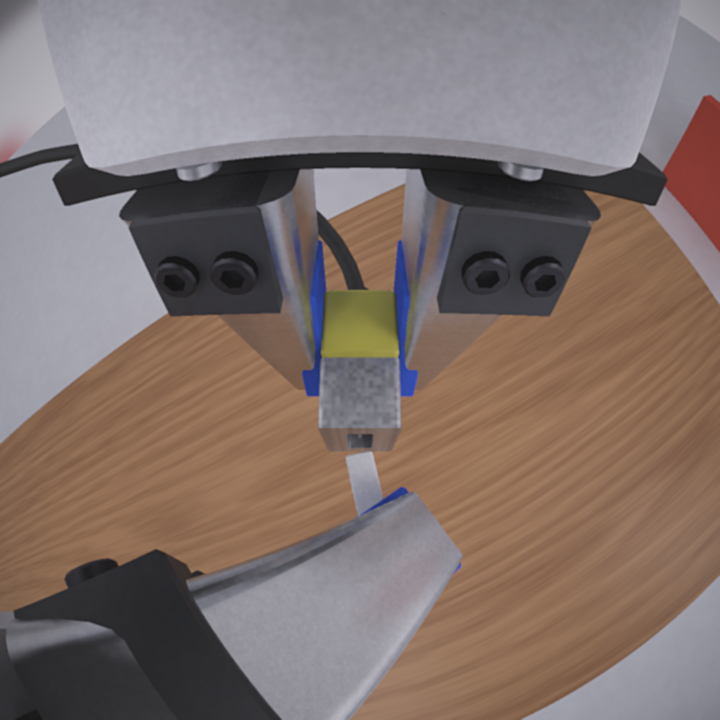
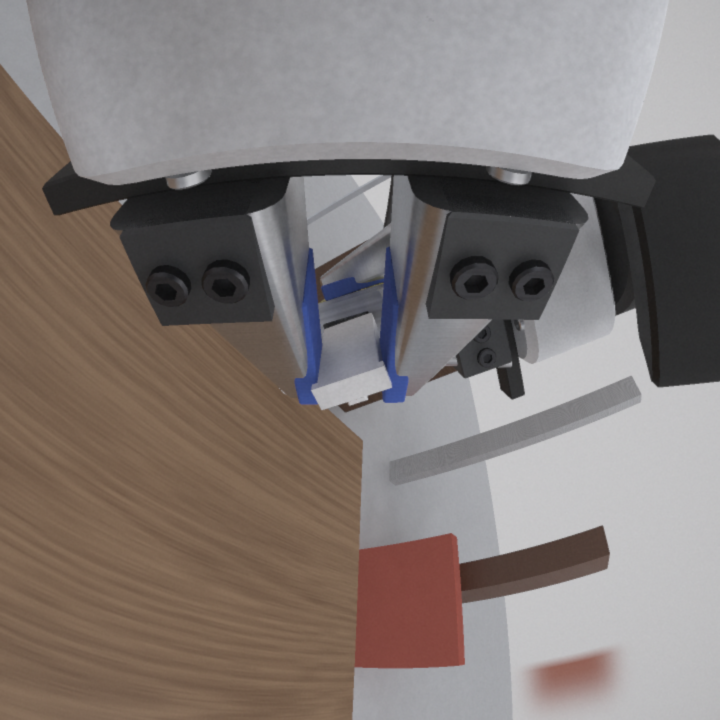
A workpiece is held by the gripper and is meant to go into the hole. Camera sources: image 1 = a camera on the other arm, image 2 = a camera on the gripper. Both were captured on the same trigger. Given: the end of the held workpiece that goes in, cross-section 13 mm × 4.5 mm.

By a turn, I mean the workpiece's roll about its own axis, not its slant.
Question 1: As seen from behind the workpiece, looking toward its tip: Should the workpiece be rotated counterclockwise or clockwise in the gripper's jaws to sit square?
clockwise

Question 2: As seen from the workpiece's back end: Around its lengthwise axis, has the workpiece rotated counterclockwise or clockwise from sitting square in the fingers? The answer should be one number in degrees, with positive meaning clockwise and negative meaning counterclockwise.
-20

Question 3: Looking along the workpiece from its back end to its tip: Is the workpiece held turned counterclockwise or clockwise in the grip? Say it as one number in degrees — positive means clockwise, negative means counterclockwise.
-20
